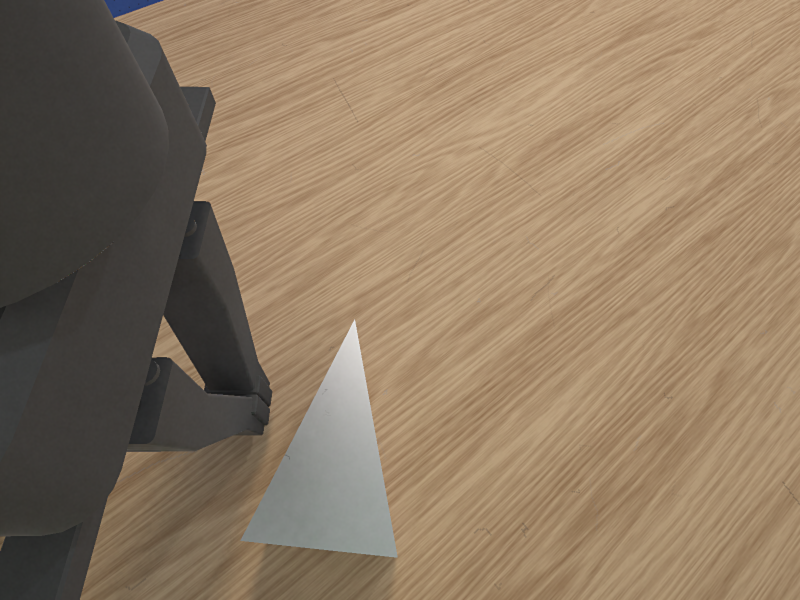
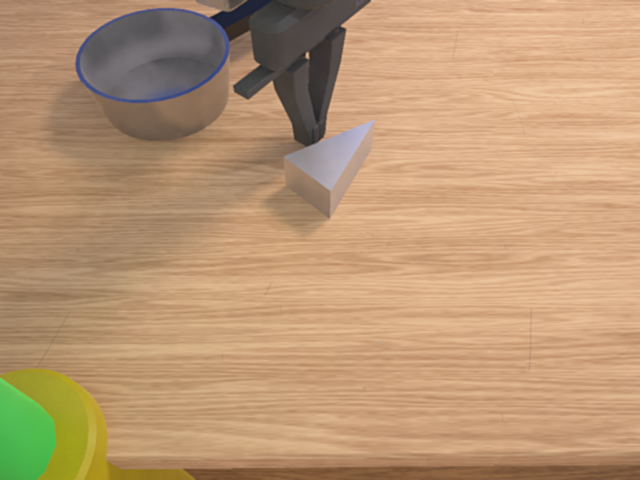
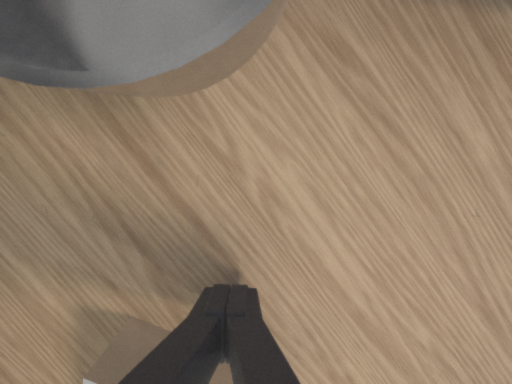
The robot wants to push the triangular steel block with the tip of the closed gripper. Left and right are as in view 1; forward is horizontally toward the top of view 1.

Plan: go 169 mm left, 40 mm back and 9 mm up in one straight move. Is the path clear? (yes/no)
no
